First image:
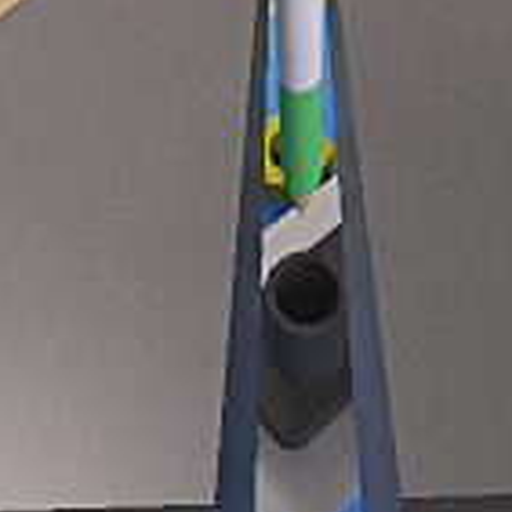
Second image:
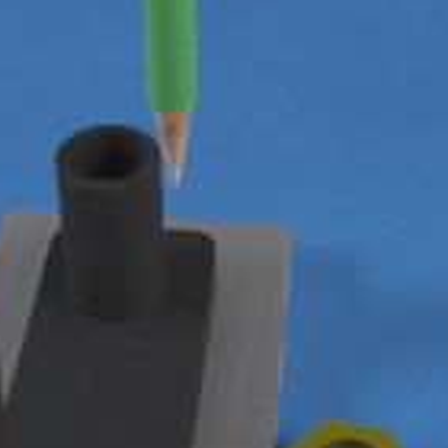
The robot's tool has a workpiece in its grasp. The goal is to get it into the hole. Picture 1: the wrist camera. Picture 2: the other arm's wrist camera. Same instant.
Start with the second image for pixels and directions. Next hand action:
Shift the workpiece 10.5 mm left and 10.8 mm to the far side. Then slide it straight in.
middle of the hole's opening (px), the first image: [306, 291]
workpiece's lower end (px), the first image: [302, 217]
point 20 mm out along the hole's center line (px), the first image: [305, 251]
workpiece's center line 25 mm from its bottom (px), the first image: [301, 161]
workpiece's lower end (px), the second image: [175, 186]
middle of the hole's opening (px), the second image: [108, 154]
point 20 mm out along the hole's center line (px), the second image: [101, 53]
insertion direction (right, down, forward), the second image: [-0.02, 0.78, 0.62]
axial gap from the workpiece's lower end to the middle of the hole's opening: 1.5 mm
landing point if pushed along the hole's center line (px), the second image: [175, 193]
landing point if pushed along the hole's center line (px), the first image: [302, 220]
